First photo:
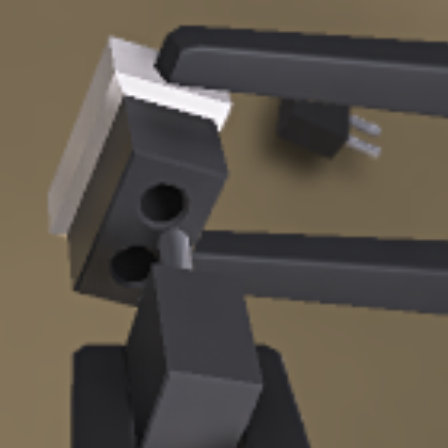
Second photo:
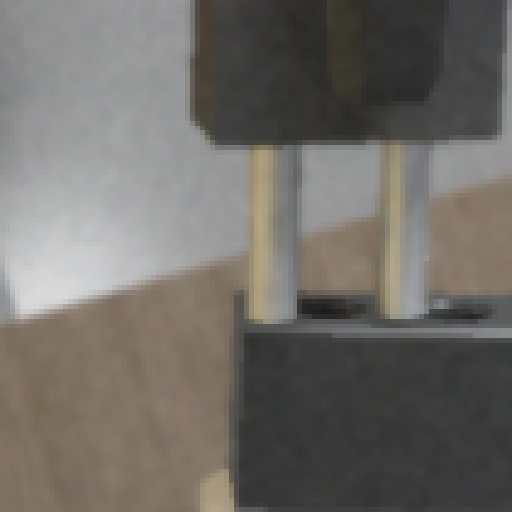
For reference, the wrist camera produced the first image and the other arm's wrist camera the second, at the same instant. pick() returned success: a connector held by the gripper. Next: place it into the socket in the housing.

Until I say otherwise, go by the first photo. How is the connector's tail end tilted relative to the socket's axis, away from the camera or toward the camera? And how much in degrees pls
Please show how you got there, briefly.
If it were straight, the connector would be seen about 35° from end-on
It's seen about 36° from end-on
Its tail end leans 36 - 35 = 1° away from the camera, so its tip points toward the camera
Answer: Away, 1°
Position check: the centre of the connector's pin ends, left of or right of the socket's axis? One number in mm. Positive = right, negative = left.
+0.9
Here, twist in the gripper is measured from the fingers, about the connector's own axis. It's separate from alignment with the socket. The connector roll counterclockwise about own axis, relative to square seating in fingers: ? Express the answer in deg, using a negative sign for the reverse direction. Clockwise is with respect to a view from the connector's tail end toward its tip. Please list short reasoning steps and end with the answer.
Across its tip, its midline runs from (149, 269) to (176, 273)
Square in the fingers, that would run from (149, 271) to (177, 271)
So it's rolled about 11° clockwise
Answer: -11
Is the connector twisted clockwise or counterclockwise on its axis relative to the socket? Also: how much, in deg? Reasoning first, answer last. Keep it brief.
Across its tip, its midline runs from (149, 269) to (176, 273)
Matched to the socket, that would run from (150, 268) to (176, 275)
So it's rolled about 6° counterclockwise
Answer: Counterclockwise, 6°
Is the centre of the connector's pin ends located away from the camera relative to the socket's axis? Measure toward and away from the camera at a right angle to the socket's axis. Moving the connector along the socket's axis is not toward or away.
Yes
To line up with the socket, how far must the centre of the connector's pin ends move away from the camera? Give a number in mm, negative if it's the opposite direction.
-4.5
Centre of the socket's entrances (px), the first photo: (148, 236)
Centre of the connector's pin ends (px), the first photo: (163, 271)
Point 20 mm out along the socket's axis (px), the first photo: (167, 350)
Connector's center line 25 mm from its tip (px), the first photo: (186, 424)
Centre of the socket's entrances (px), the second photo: (387, 309)
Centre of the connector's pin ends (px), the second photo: (336, 314)
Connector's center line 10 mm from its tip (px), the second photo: (341, 152)
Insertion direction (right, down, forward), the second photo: [-0.01, 0.93, 0.37]
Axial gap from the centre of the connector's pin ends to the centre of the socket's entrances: 0.3 mm
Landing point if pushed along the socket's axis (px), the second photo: (336, 319)
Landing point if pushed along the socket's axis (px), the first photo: (162, 270)
